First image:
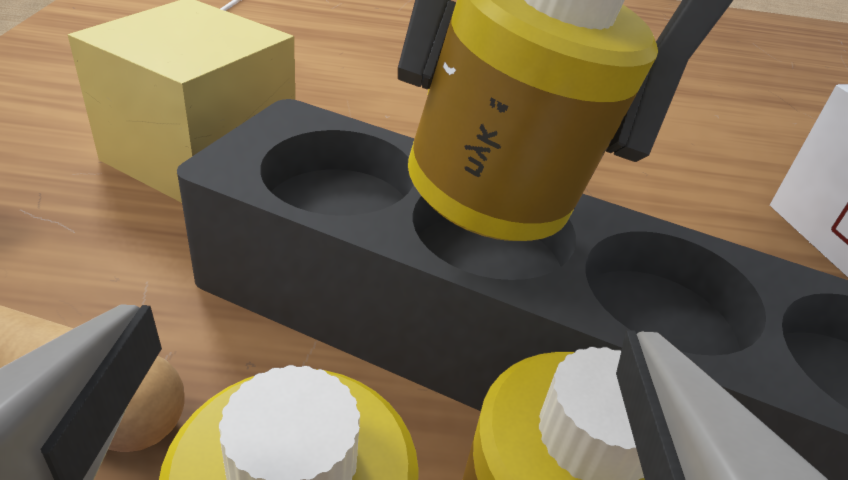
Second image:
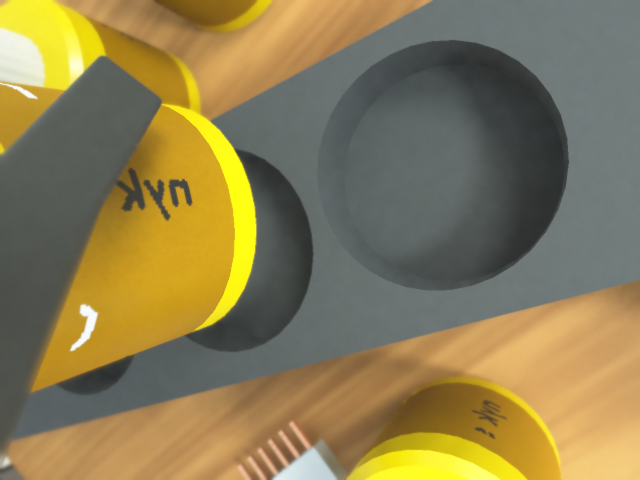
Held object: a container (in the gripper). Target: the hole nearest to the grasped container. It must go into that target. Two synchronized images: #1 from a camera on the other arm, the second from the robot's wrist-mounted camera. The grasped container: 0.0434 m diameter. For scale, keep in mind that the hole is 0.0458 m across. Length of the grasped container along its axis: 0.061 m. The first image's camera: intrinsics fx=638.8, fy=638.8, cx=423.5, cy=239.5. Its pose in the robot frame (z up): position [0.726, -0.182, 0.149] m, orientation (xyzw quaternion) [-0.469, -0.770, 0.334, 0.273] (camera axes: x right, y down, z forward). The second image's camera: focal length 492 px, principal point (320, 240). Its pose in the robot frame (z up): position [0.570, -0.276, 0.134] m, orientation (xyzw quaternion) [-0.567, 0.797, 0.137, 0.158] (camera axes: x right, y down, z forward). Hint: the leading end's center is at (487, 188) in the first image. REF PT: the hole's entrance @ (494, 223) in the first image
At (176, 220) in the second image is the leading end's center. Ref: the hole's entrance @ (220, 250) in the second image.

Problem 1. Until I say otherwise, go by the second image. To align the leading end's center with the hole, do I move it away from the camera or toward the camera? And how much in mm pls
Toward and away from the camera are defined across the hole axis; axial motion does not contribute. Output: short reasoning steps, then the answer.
The second image: leading end at (176, 220), hole at (220, 250)
The first image: leading end at (487, 188), hole at (494, 223)
Let g be the gap along the axis, d the offset away from the second image's camera, and s the offset downward in the second image
s ≈ -6.9 mm
In the second image it looks 8.0 mm out along the axis: 0.58 g + 0.81 d + 0.04 s = 8.0
In the first image it looks 8.4 mm out along the axis: 0.81 g - 0.28 d + 0.52 s = 8.4
Solving: g = 14.7 mm, d = -0.3 mm
Answer: Away, 0.3 mm
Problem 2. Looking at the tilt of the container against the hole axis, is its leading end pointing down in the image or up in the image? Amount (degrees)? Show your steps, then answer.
Leading end at (176, 220)
10 mm back along its center line: (133, 225)
If it were straight, that would be at (138, 220)
The difference has a component of 4.4 px down in the image
At about 5.6 px/mm, that's 4.4 / 5.6 = 0.8 mm
Its tail end leans asin(0.8 / 10) = 5° that way, so its leading end points up in the image
Answer: Up, 5°
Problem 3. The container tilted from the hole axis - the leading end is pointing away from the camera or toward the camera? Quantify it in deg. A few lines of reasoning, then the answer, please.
If it were straight, the container would be seen about 40° from end-on
It's seen about 48° from end-on
Its tail end leans 48 - 40 = 8° away from the camera, so its leading end points toward the camera
Answer: Toward, 8°
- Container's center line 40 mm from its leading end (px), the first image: (547, 45)
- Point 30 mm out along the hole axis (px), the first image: (515, 128)
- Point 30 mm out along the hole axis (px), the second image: (116, 261)
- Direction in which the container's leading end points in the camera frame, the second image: [0.53, -0.12, 0.84]
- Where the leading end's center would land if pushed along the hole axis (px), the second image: (220, 219)
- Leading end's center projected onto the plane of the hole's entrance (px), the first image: (478, 233)
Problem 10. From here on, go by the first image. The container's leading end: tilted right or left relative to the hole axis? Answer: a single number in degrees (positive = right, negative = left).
-9
